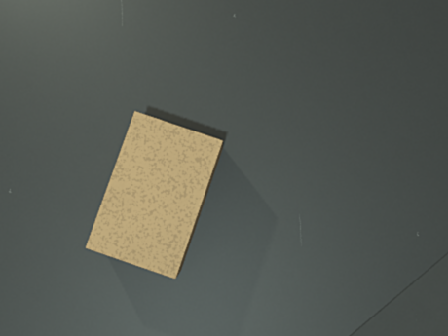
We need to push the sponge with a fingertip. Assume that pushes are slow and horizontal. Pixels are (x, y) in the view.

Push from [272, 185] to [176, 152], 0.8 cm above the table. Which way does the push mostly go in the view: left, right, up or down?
left

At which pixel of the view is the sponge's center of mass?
[158, 194]

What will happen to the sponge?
It slides, and turns counterclockwise by about 30° (seen from above).
